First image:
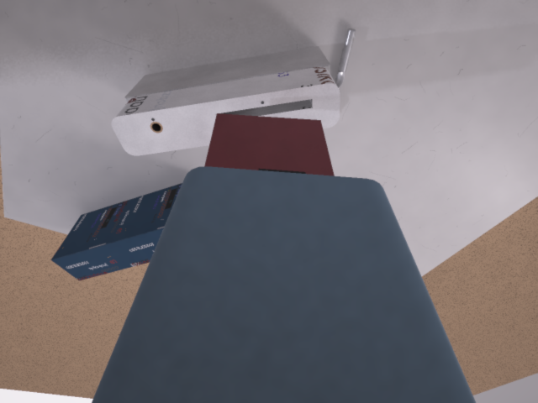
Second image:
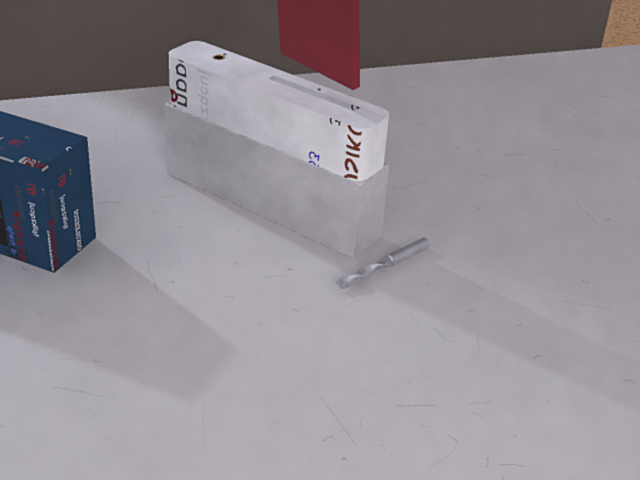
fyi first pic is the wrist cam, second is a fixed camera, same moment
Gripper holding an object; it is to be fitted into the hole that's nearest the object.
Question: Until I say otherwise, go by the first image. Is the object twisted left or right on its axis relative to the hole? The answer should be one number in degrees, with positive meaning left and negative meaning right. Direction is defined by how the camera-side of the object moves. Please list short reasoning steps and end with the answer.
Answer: Across its leading end, its midline runs from (217, 117) to (319, 123)
Matched to the hole, that would run from (218, 127) to (320, 113)
So it's rolled about 12° right
Answer: -12

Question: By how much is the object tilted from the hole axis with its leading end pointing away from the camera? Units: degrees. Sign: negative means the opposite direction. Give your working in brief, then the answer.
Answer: If it were straight, the object would be seen about 25° from end-on
It's seen about 31° from end-on
Its tail end leans 31 - 25 = 6° away from the camera, so its leading end points towards the camera
Answer: -6

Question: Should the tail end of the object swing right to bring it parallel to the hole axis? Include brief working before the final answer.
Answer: Leading end at (269, 120)
30 mm back along its center line: (269, 149)
If it were straight, that would be at (270, 145)
The difference has a component of 1.7 px left
At about 1.85 px/mm, that's 1.7 / 1.85 = 0.9 mm
Its tail end leans asin(0.9 / 30) = 2° that way, so its leading end points right
Answer: yes
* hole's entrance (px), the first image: (263, 110)
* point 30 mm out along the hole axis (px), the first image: (264, 132)
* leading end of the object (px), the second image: (319, 69)
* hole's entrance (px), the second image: (313, 92)
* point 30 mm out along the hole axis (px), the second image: (316, 46)
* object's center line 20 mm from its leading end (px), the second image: (317, 38)
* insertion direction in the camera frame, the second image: [-0.06, 0.82, 0.57]
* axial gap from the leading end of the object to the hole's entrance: 15.8 mm
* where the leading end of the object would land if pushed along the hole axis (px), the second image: (317, 94)
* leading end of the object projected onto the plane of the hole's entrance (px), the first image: (268, 110)
